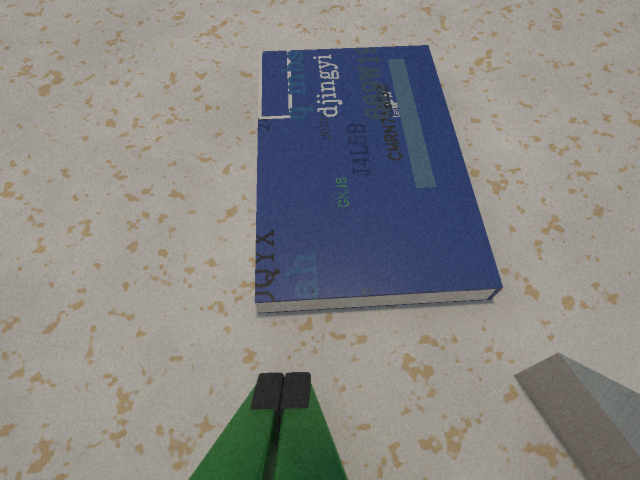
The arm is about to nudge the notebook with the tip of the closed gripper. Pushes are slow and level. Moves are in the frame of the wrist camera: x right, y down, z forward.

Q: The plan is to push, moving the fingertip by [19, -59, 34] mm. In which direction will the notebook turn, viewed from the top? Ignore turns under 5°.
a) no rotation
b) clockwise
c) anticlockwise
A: a
